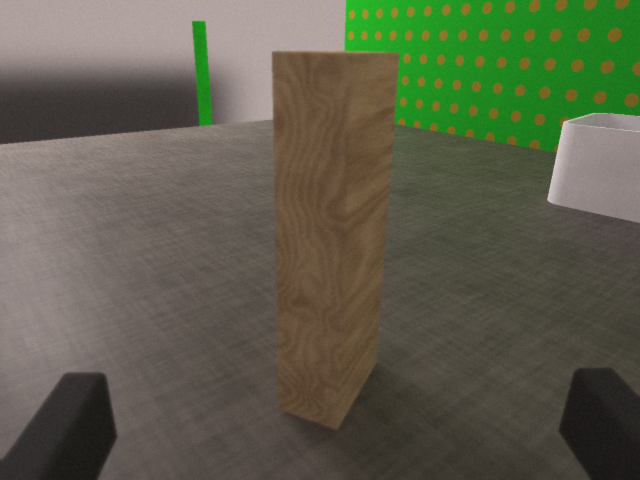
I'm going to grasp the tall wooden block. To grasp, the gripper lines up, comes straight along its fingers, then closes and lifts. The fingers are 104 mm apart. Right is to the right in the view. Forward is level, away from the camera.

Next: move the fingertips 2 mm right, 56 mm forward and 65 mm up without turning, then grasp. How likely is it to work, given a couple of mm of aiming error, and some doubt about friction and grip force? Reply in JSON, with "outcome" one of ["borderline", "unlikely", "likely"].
{"outcome": "likely"}
